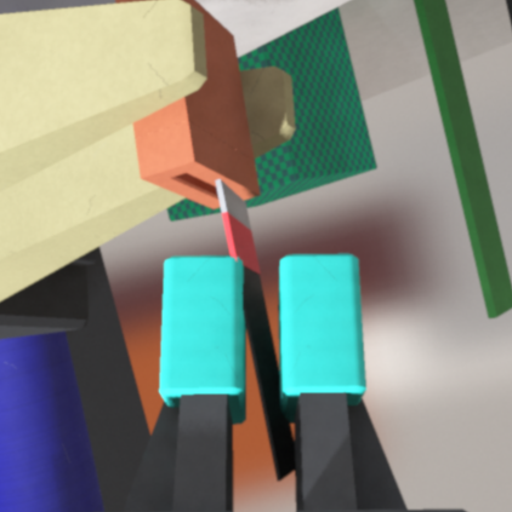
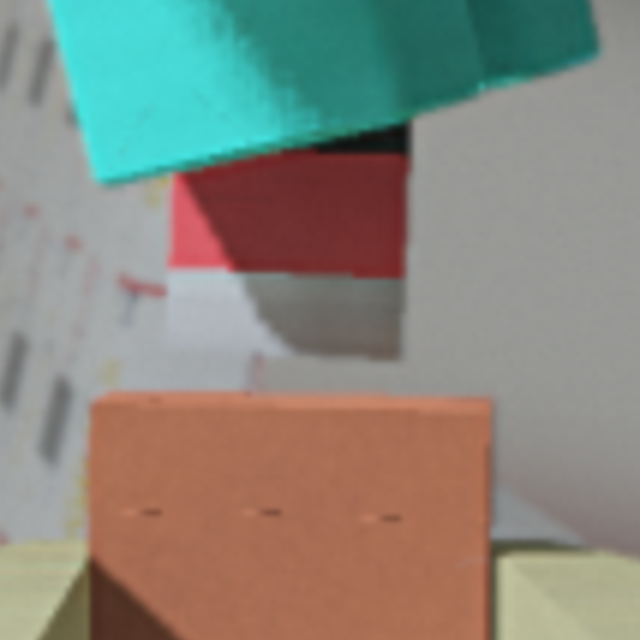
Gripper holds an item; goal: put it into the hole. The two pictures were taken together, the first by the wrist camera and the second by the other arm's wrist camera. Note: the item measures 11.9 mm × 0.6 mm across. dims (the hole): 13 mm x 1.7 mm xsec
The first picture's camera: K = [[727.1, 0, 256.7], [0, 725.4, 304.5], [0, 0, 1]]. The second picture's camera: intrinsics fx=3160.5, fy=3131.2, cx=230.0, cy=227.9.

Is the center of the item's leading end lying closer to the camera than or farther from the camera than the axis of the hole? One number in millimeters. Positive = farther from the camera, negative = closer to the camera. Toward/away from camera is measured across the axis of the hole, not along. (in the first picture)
-3
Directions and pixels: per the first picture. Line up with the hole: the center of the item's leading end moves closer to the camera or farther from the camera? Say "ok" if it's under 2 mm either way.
Farther
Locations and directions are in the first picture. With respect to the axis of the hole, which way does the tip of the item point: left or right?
Left
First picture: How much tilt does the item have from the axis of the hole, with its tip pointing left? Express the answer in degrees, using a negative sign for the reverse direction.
2
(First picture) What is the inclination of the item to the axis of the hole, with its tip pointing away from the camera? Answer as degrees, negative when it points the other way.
-1
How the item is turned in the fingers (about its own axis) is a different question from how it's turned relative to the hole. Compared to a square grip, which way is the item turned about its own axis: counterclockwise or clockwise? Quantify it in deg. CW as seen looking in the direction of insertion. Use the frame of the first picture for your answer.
13° counterclockwise
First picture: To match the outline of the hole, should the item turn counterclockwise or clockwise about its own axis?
Counterclockwise
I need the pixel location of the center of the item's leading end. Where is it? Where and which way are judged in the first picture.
(231, 191)
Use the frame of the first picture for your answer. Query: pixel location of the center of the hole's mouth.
(205, 187)
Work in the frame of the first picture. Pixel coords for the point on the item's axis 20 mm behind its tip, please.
(263, 348)
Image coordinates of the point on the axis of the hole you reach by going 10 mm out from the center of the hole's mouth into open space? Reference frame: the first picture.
(216, 263)
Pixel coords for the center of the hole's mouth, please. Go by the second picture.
(294, 400)
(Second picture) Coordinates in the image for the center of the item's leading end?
(283, 355)
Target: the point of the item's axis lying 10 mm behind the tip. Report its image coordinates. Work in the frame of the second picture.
(291, 151)
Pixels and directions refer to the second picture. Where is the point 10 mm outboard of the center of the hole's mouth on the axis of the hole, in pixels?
(297, 191)
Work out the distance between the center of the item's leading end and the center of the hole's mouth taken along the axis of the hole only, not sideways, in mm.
2
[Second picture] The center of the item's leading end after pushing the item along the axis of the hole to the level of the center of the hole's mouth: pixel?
(282, 392)
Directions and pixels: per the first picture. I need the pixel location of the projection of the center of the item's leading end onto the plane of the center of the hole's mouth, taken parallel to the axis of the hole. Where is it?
(229, 177)
